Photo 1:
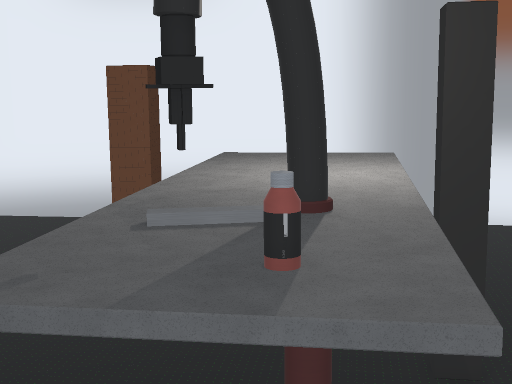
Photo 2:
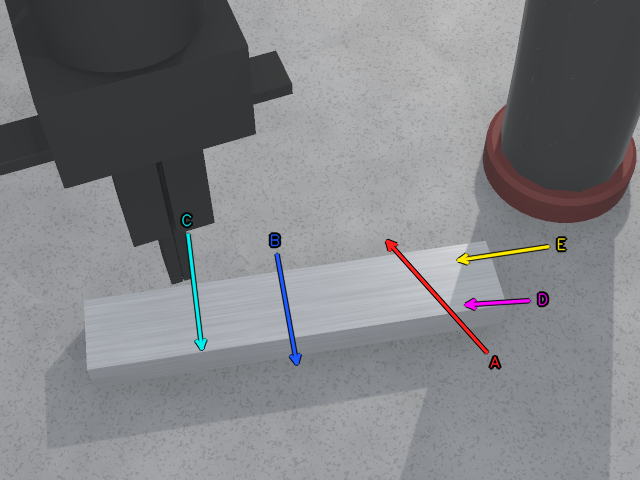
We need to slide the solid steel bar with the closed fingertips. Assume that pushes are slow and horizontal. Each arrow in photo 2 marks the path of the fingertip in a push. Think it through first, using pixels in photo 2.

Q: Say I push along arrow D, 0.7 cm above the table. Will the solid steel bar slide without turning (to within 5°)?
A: Center of mass: (295, 312)
Path: (528, 300) to (466, 304)
The line of the push goes through the center of mass.
That leaves almost no lever to turn it.
Answer: Yes
